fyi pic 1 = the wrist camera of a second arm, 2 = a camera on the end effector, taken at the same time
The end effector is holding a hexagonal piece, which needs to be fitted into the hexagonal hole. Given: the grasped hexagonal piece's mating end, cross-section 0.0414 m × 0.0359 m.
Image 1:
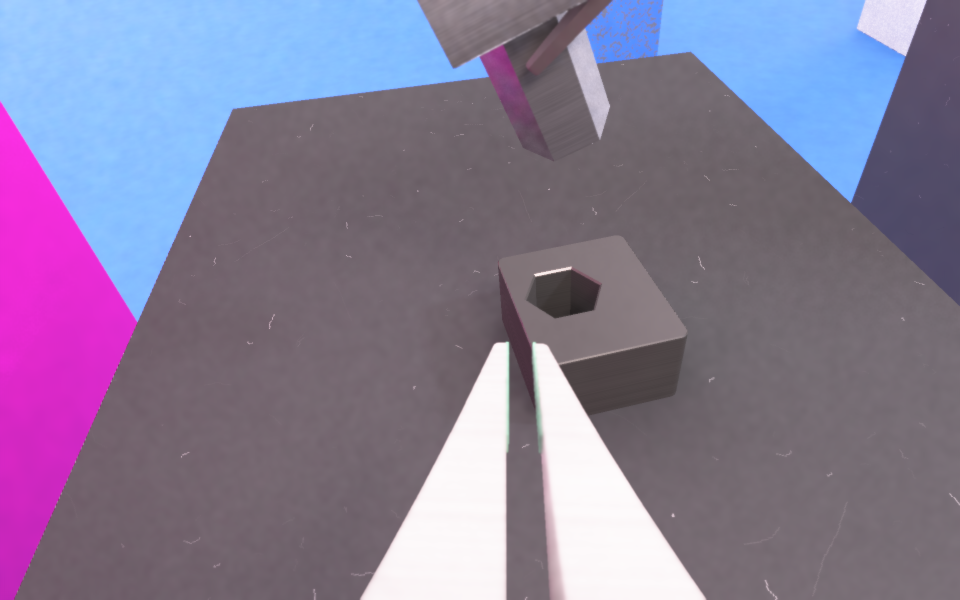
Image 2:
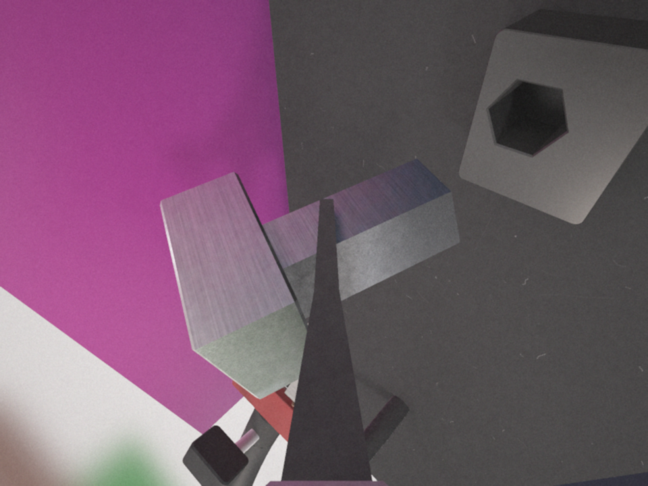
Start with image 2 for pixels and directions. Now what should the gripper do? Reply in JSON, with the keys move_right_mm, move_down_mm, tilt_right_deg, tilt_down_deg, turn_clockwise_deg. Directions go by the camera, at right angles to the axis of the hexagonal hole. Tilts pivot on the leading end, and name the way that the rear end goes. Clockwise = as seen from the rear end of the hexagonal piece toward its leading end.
{"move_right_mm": -0.1, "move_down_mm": 0.0, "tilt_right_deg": 21, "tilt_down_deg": -8, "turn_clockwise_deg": -4}
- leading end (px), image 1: [565, 127]
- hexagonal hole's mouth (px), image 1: [563, 291]
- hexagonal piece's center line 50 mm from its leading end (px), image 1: [526, 28]
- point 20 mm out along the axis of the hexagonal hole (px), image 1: [563, 262]
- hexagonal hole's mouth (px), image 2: [524, 120]
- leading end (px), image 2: [427, 206]
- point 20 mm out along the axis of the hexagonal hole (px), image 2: [508, 134]
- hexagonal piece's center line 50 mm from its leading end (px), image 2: [317, 257]
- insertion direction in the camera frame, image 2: [0.70, -0.54, 0.47]
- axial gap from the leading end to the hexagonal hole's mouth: 96 mm
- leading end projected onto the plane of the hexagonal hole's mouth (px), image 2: [525, 120]
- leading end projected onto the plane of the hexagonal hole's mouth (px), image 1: [563, 291]
